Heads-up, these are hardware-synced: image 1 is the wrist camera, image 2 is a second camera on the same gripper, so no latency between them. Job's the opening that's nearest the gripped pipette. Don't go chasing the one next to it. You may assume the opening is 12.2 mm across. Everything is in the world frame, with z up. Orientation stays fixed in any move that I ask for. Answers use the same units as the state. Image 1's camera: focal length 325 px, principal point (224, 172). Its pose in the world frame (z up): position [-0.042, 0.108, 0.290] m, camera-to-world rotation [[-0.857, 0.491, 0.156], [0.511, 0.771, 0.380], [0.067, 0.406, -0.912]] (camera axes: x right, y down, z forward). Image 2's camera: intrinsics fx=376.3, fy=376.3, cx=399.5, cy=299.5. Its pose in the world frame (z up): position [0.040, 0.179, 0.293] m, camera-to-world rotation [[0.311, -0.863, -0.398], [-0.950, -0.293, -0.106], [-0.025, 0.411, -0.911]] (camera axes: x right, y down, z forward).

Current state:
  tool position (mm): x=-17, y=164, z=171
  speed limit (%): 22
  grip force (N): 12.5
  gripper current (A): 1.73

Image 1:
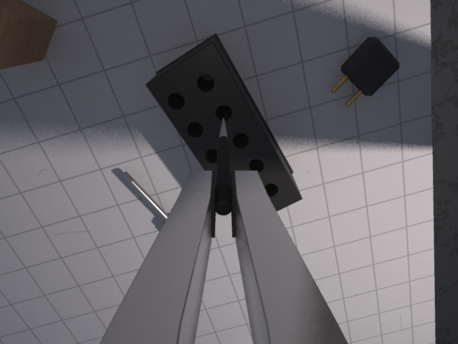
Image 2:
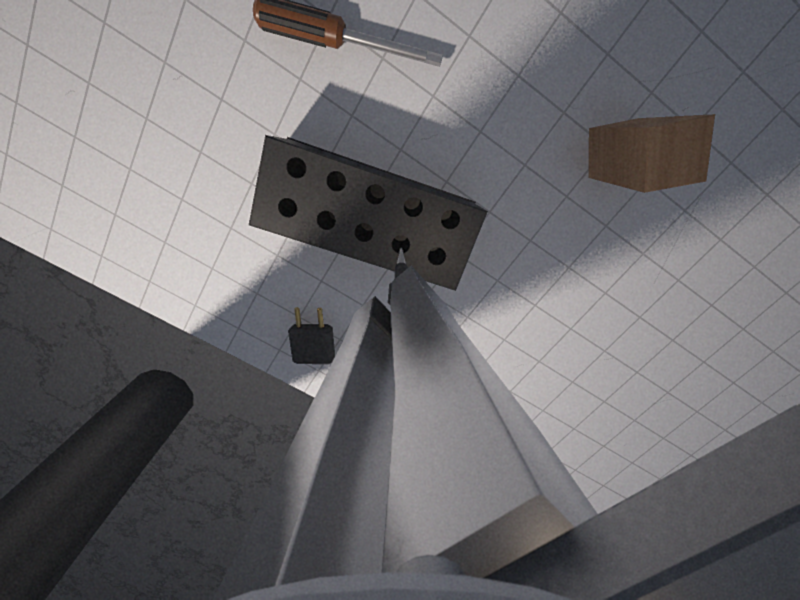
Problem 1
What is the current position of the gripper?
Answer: x=-17, y=164, z=171
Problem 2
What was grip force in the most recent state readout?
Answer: 12.5 N
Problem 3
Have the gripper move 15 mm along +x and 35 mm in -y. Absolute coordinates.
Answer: x=-2, y=129, z=171
